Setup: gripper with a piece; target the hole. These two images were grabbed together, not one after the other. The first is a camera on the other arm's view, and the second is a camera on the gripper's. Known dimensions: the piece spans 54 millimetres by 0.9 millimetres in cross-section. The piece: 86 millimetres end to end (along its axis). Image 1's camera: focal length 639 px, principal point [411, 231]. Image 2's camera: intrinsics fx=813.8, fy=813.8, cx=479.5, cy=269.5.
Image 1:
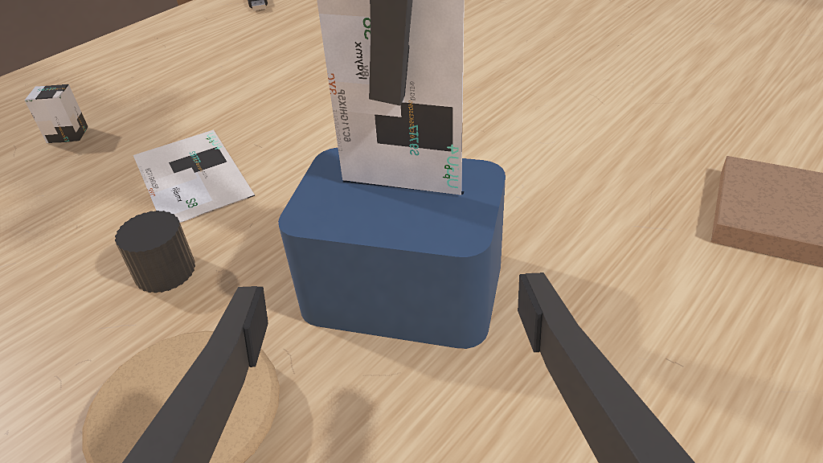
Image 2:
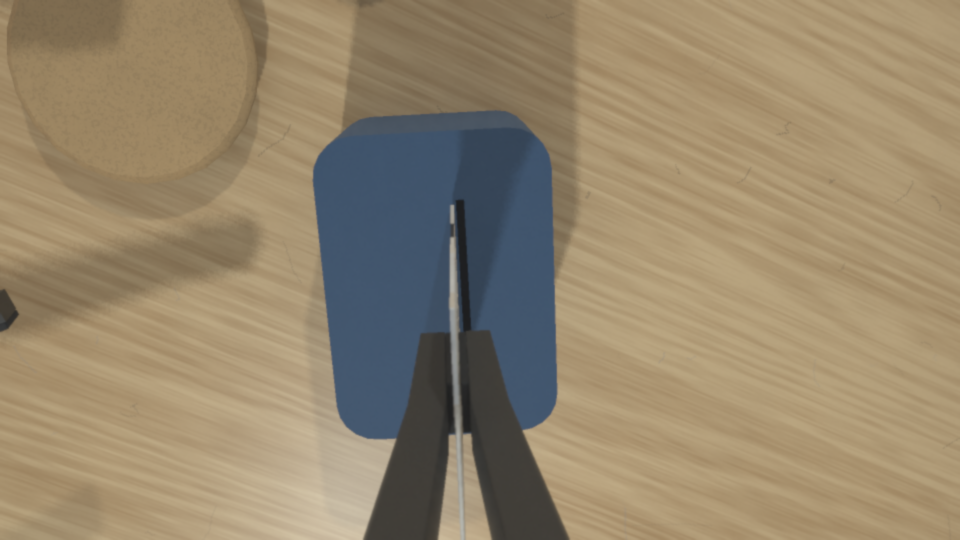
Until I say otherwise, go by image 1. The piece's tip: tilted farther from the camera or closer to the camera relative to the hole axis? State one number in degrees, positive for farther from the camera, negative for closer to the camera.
1

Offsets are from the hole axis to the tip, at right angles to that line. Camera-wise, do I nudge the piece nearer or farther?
farther

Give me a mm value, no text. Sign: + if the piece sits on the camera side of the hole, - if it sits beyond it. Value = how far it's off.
2.6

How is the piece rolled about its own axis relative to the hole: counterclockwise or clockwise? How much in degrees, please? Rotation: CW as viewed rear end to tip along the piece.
Clockwise, 1°

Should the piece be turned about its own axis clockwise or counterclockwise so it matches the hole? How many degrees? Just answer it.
Counterclockwise, 1°

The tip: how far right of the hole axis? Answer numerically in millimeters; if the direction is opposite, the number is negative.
-0.6
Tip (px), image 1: [400, 187]
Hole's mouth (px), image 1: [402, 186]
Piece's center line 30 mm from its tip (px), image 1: [397, 129]
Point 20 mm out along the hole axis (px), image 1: [399, 149]
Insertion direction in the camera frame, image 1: [0.05, 0.75, 0.66]
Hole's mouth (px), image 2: [465, 294]
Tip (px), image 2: [456, 297]
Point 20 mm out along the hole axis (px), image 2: [466, 317]
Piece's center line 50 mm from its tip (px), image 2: [457, 368]
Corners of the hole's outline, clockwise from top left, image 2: [455, 199], [464, 199], [474, 383], [466, 384]
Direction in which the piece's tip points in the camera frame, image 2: [-0.03, -0.29, 0.96]
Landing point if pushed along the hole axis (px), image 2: [456, 295]
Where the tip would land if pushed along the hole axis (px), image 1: [401, 190]

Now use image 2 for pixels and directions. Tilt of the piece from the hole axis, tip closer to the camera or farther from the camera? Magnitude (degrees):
Closer, 1°
